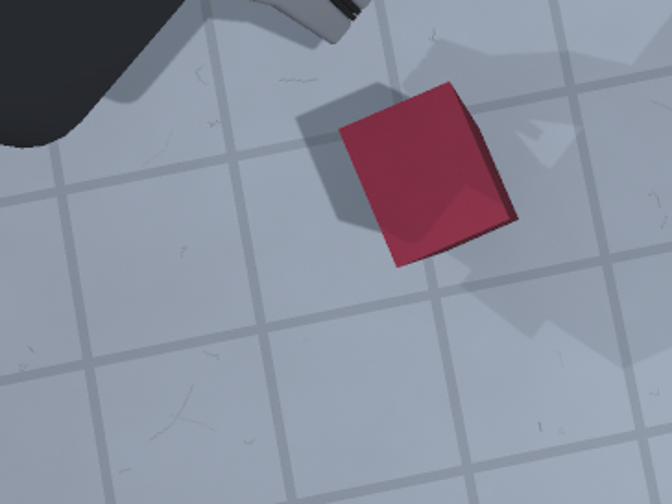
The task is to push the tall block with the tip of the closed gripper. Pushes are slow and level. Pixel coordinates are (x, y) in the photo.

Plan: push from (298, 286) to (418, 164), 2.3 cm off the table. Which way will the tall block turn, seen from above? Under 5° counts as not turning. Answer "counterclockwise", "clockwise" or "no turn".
clockwise
